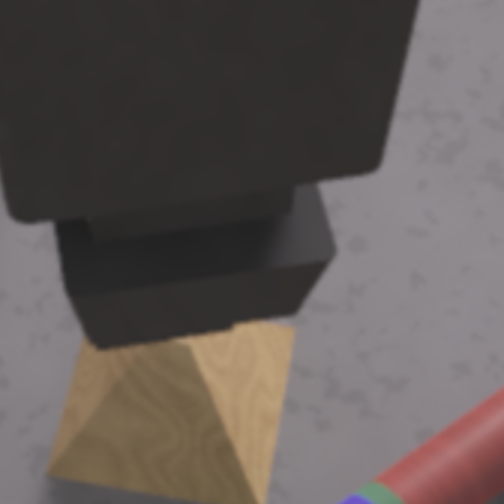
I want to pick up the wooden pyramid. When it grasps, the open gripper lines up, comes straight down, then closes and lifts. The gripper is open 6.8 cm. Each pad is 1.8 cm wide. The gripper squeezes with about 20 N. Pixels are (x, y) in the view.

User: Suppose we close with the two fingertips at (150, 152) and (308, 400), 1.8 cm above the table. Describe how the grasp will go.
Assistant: It slips out as the fingers close.
